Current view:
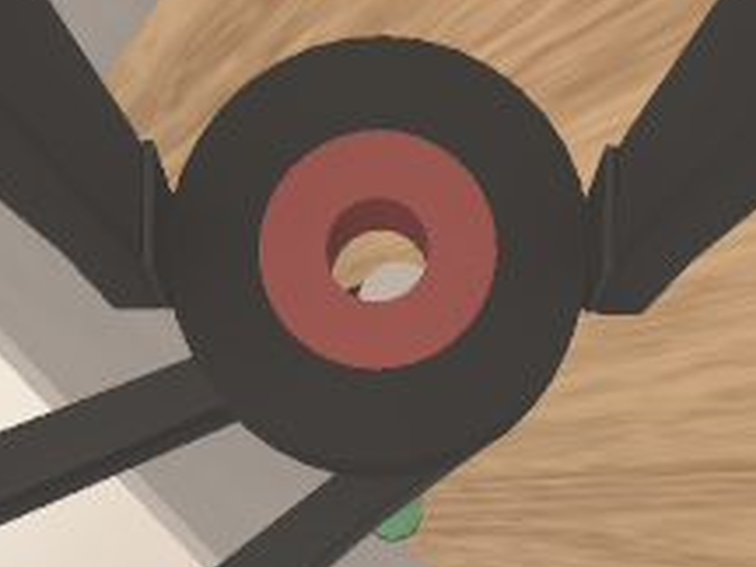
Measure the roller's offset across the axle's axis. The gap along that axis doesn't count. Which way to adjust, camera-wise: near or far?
Near.

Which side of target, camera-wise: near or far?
Far.

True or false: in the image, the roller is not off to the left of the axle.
False

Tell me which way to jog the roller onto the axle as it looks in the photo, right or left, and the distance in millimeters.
Right, 2.3 millimeters

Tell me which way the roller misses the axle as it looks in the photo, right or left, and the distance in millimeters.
Left, 2.3 millimeters
